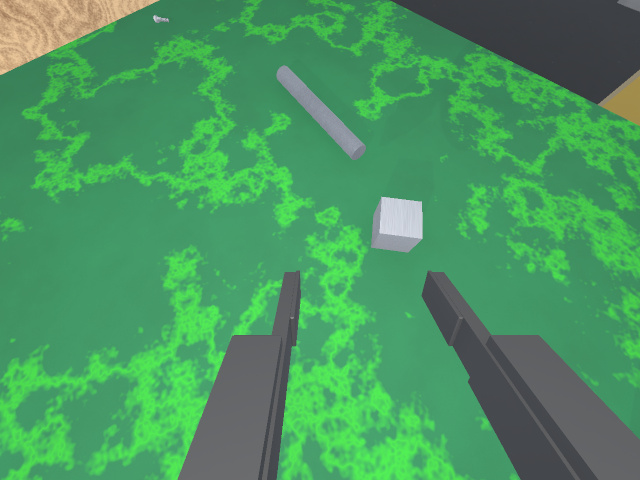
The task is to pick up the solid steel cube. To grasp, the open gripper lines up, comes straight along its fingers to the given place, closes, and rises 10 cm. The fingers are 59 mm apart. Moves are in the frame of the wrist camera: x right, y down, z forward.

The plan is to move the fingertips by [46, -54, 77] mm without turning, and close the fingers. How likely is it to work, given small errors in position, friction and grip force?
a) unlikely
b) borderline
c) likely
c

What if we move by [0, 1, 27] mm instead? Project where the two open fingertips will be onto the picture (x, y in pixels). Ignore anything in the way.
[304, 277] and [404, 277]

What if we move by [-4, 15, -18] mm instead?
[286, 328] and [432, 328]

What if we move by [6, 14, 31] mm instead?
[315, 296] and [412, 296]

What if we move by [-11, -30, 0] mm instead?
[277, 219] and [401, 219]

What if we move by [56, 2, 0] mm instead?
[417, 288] and [541, 288]

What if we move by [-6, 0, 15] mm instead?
[292, 278] and [401, 278]

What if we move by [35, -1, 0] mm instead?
[374, 282] and [498, 282]

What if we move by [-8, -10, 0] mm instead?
[283, 261] and [407, 261]
